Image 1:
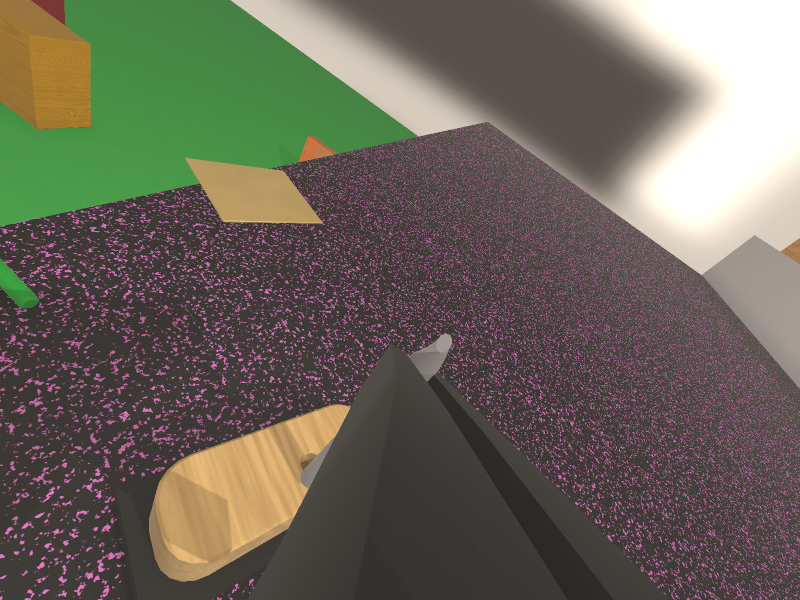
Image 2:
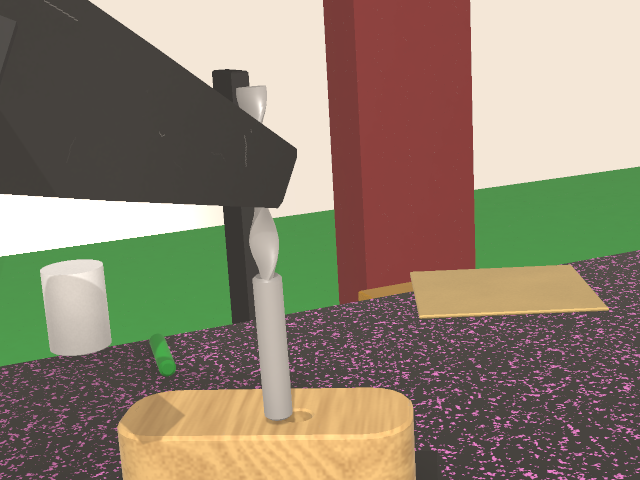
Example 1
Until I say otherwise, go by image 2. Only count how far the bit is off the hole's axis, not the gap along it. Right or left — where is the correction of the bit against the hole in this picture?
Right
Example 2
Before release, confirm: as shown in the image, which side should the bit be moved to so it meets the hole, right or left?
Right
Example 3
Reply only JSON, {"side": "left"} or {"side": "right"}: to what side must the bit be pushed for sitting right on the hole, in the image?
{"side": "right"}
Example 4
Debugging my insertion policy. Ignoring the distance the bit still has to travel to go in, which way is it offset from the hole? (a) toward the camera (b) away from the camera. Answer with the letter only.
a
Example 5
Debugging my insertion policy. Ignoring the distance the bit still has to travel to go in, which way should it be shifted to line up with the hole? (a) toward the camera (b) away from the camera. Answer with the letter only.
b
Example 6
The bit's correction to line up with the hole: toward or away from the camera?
Away
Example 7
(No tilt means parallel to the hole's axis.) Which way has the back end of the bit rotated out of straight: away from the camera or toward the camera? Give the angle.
Toward the camera, 2°
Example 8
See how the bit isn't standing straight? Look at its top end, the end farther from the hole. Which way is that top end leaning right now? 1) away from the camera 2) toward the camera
2
